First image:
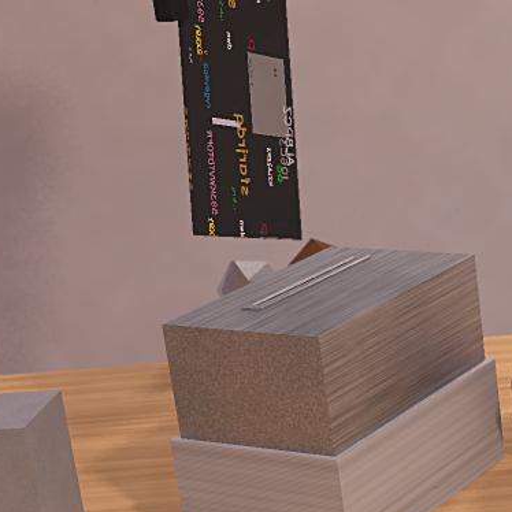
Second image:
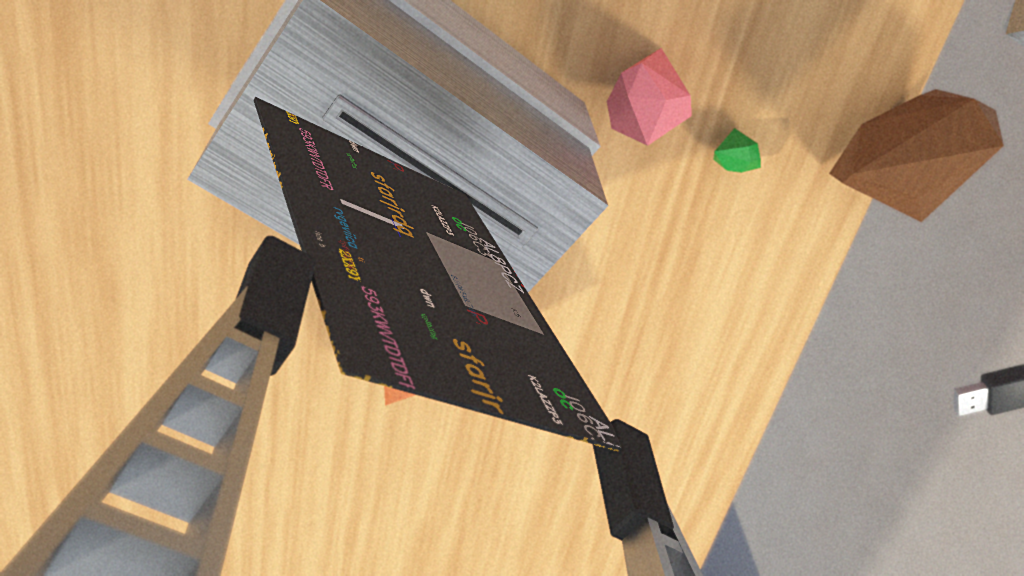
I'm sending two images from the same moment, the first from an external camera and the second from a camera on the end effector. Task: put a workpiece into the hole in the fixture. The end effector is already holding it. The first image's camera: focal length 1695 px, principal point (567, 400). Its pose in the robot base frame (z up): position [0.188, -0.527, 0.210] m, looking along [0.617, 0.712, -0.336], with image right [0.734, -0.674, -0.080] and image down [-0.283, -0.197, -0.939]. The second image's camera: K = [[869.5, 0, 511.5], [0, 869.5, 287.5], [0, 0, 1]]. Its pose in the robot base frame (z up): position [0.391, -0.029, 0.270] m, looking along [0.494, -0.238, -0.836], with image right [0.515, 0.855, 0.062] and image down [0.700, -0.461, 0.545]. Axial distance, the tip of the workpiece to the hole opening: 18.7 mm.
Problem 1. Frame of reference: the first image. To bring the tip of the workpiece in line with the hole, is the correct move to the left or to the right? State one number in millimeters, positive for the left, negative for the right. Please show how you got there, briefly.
Tip at (250, 237), hole at (308, 279)
Gap along the axis ≈ 18.7 mm
Pushed straight in, it lands at (258, 297)
Its miss has a component of 51.6 px to the left
Scale that way ≈ 3.25 px/mm
Offset = 51.6 / 3.25 = 15.9 mm
Final answer: -15.9
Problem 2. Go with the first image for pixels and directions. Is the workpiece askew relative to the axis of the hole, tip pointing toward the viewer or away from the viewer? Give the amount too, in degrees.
17 degrees toward
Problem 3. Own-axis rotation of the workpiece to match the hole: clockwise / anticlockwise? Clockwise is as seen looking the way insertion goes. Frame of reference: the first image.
clockwise
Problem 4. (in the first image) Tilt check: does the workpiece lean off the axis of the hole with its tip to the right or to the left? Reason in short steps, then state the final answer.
Tip at (250, 237)
50 mm back along its center line: (238, 72)
If it were straight, that would be at (225, 72)
The difference has a component of 12.2 px to the right
At about 3.41 px/mm, that's 12.2 / 3.41 = 3.6 mm
Its rear end leans asin(3.6 / 50) = 4° that way, so its tip points to the left
Final answer: left
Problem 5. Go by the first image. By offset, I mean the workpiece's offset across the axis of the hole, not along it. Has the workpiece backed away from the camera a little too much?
No
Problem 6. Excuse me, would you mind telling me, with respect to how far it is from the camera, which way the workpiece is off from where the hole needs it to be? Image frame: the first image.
Too near the camera
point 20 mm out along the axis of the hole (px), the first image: (300, 217)
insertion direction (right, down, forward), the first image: [0.08, 0.94, 0.34]
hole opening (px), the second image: (435, 177)
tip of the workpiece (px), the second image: (367, 150)
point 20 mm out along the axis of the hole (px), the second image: (434, 215)
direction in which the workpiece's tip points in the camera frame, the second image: [-0.35, -0.57, 0.74]
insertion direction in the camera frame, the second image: [-0.06, -0.54, 0.84]
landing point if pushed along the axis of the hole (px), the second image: (374, 118)
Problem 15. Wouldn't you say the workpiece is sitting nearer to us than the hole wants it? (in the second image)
Yes
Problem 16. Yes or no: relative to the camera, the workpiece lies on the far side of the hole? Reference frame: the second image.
No
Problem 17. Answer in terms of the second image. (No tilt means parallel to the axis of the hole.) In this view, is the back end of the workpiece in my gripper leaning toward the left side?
No
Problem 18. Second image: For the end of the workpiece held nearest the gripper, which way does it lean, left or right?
right
